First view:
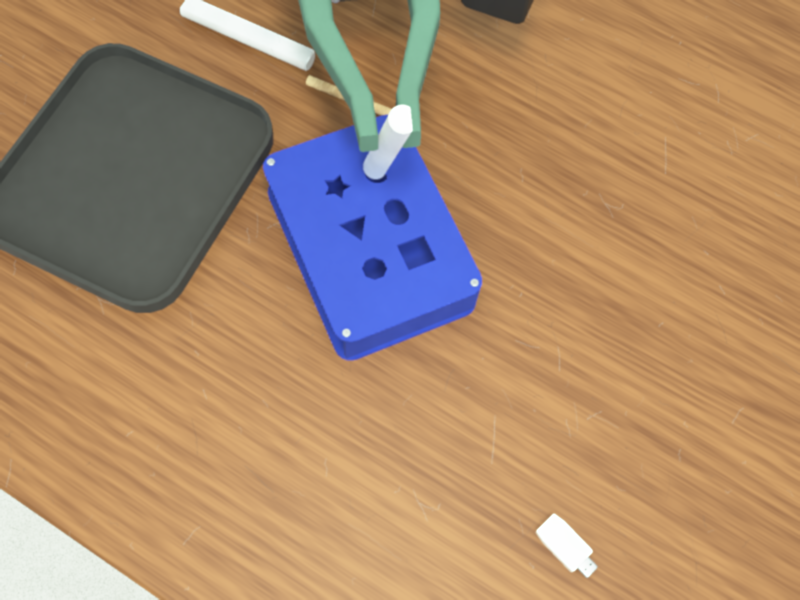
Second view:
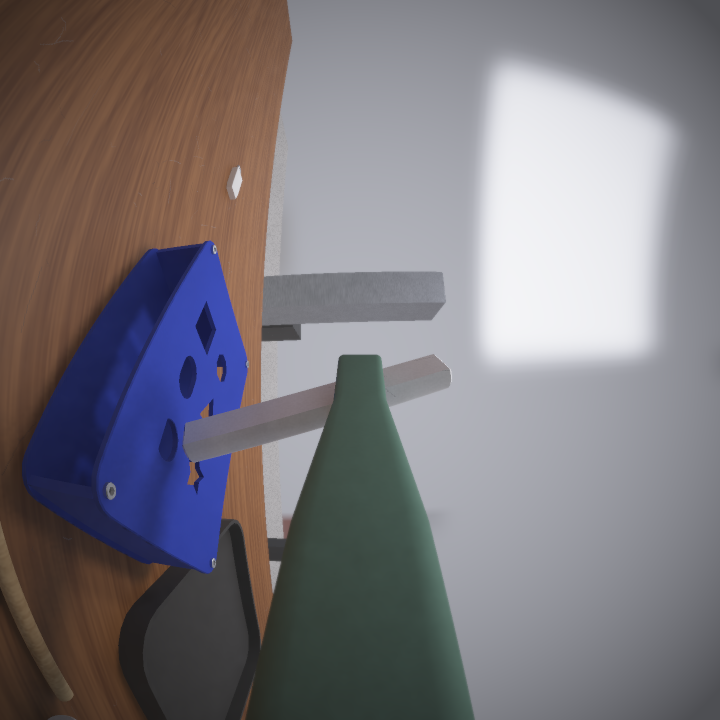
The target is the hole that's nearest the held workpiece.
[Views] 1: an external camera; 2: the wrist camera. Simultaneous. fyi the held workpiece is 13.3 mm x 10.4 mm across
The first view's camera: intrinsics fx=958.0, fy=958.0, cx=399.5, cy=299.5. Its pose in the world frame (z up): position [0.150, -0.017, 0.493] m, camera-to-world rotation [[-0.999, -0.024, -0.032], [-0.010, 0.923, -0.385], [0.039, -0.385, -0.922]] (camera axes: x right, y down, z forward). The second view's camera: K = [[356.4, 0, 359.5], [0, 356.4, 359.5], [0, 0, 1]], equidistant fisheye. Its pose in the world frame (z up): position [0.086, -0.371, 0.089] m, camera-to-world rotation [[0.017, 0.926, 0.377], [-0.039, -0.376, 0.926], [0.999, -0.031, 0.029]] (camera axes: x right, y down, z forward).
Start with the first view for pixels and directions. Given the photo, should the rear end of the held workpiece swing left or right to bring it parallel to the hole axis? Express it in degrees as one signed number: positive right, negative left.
-8
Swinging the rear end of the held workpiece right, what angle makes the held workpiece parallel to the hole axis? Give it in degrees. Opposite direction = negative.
-8
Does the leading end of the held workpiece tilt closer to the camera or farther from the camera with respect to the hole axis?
Farther
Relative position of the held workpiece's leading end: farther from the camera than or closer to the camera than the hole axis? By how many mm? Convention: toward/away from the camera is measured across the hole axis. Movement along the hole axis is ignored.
0.7 mm closer
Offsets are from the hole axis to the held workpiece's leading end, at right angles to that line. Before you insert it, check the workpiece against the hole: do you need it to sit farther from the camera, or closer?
Farther
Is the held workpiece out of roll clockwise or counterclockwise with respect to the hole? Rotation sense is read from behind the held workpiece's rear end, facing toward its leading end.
Clockwise
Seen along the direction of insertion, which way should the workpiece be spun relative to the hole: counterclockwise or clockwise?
It should be spun counterclockwise.
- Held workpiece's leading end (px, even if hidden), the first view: [375, 167]
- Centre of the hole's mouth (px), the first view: [377, 172]
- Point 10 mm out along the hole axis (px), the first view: [377, 162]
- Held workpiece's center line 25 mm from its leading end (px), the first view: [382, 155]
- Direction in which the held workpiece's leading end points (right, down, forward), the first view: [-0.17, 0.11, 0.98]
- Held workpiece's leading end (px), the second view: [186, 442]
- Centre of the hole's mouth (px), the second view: [168, 440]
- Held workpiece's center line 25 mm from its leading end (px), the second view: [260, 423]
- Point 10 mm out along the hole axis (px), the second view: [195, 441]
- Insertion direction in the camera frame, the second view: [-1.00, 0.03, -0.03]
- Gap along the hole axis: 6.2 mm
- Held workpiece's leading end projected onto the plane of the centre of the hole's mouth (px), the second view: [170, 442]
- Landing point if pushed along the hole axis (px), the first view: [374, 173]
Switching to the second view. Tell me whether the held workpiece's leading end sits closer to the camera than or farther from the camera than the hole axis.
Farther
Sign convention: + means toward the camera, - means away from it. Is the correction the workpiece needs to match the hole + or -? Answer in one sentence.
The correction is +.
